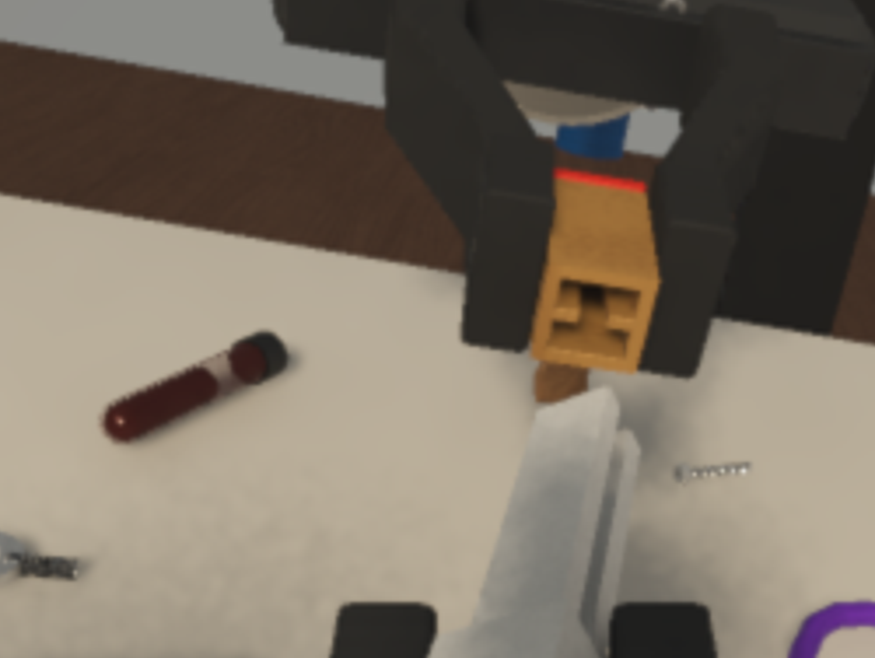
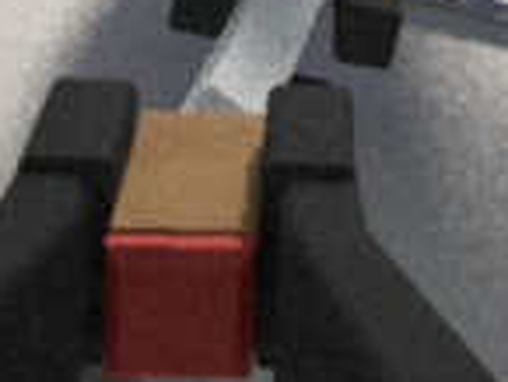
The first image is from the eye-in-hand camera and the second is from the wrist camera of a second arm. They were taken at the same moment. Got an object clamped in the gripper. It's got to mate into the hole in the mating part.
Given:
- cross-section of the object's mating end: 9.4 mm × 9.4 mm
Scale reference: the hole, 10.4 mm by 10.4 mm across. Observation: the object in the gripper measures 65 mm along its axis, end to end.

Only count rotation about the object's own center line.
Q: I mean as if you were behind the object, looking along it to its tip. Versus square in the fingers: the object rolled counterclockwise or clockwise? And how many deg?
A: counterclockwise, 26°

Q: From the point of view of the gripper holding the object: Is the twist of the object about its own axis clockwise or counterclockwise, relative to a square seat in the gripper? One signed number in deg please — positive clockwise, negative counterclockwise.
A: -26

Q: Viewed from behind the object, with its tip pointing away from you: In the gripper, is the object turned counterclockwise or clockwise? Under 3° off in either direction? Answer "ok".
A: counterclockwise
